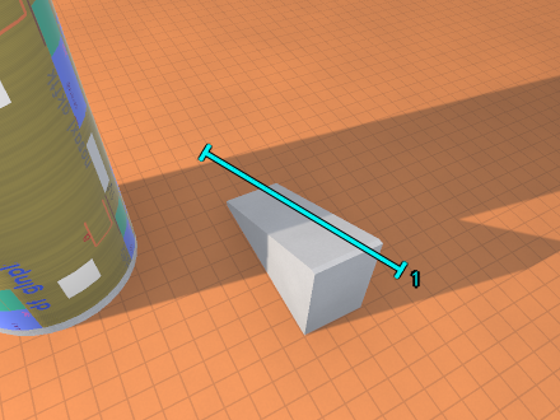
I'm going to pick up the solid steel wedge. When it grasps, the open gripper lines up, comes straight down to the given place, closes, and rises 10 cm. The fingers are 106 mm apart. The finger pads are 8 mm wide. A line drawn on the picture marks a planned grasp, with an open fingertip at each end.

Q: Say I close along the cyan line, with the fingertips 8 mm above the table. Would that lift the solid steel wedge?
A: No.
